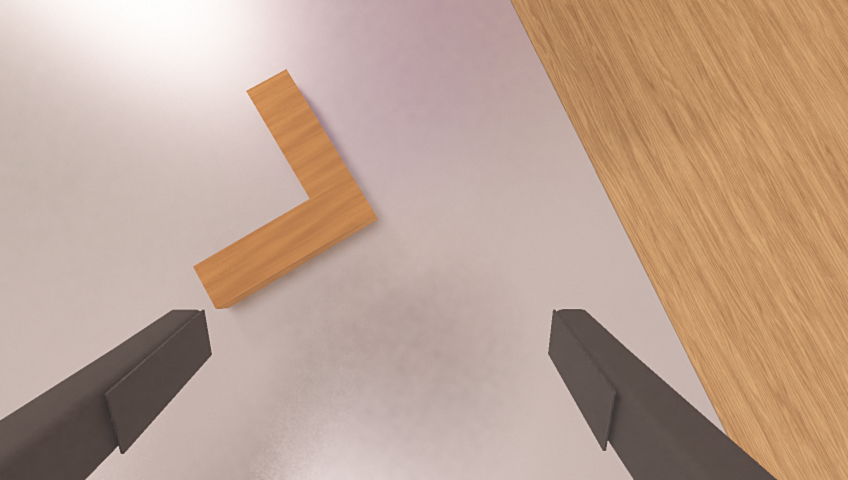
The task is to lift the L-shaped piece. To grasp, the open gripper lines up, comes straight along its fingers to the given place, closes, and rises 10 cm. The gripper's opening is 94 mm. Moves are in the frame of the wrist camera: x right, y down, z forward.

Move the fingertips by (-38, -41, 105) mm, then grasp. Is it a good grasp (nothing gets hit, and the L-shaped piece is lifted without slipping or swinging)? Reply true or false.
true
